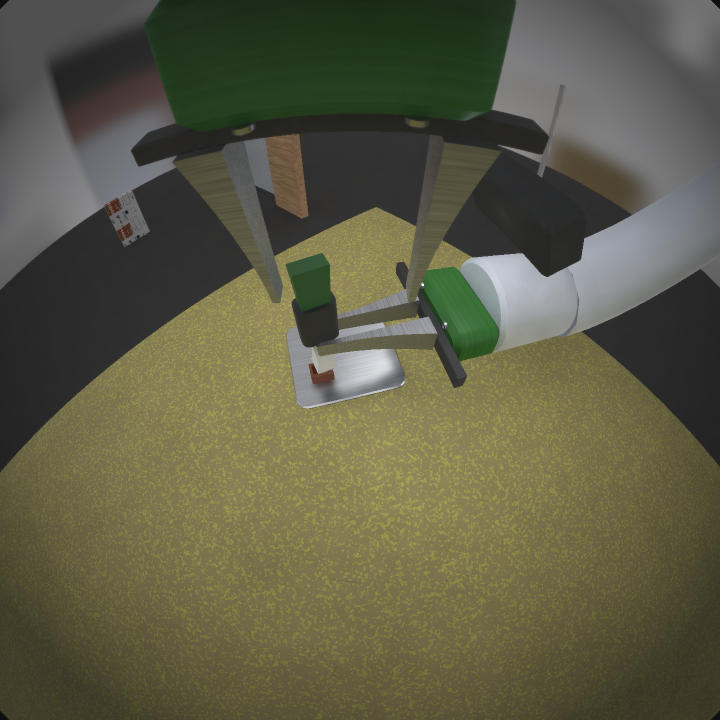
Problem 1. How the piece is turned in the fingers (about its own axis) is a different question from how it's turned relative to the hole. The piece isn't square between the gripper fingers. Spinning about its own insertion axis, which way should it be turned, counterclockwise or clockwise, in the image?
clockwise

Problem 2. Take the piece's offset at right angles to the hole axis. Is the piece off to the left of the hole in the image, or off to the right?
It's off to the right.

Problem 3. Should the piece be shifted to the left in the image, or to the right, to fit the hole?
It should be shifted to the left.

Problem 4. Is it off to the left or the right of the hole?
right

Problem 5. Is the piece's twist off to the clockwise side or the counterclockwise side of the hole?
counterclockwise

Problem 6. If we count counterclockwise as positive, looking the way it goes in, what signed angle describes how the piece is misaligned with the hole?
10°

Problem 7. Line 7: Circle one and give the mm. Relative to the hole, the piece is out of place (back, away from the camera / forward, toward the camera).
Forward, toward the camera, 5.4 mm
